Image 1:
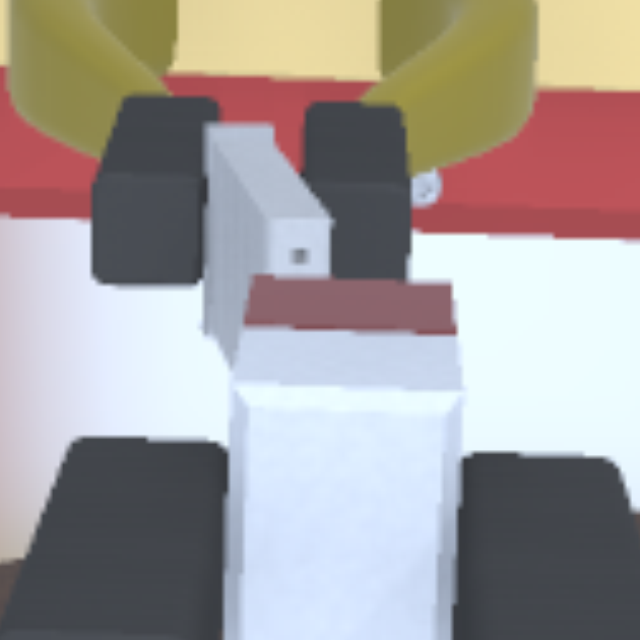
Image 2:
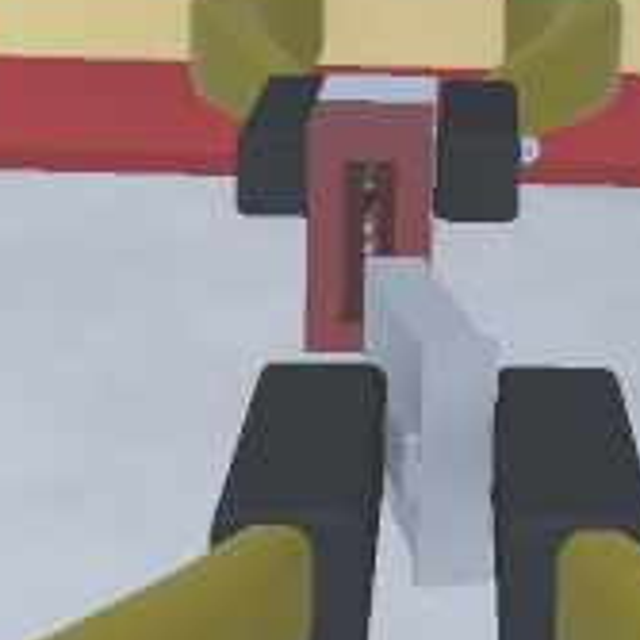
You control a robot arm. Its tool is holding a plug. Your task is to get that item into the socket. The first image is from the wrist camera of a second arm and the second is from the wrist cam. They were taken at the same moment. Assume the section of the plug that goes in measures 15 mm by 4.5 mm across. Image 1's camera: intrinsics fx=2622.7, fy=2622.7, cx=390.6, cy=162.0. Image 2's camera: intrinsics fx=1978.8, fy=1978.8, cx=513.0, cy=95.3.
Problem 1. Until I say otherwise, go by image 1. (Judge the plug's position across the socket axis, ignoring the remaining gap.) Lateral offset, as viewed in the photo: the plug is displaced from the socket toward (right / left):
Left
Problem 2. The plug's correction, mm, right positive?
3.7 mm
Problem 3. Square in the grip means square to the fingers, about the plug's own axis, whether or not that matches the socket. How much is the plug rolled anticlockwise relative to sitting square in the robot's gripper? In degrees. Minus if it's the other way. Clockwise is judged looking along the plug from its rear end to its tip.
0
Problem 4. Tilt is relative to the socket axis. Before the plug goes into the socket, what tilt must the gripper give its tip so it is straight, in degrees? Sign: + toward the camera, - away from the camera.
+2°
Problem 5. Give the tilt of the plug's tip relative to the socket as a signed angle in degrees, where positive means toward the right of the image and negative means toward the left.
+13°
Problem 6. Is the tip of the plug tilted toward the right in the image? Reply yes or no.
yes
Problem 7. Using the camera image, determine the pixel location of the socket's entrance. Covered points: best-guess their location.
(344, 460)
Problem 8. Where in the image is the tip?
(296, 325)
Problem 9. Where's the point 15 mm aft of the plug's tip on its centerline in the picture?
(259, 265)
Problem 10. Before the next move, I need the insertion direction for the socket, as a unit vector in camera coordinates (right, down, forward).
[0.01, 0.19, -0.98]
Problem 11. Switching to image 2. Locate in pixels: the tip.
(391, 349)
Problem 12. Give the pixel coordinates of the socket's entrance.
(367, 243)
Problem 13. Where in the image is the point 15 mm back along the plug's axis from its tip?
(427, 412)
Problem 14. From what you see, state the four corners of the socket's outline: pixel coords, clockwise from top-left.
(340, 160), (396, 161), (393, 324), (338, 323)
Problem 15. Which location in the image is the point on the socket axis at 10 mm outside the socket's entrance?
(360, 276)
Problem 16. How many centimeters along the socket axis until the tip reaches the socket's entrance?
2.92 cm
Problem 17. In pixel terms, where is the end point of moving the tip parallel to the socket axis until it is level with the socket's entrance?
(406, 240)
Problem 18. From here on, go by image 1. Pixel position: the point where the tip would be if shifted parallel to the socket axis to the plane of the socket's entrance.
(281, 451)
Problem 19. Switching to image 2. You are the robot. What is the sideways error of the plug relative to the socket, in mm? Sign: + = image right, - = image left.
+3.6 mm
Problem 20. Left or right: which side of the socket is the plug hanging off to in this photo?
right
